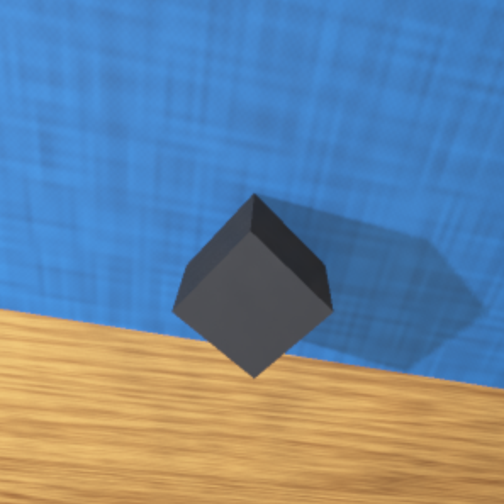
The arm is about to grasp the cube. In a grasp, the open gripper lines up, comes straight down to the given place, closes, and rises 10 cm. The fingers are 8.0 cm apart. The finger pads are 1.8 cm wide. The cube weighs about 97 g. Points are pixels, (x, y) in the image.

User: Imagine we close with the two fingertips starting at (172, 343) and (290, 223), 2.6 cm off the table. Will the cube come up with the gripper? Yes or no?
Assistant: Yes
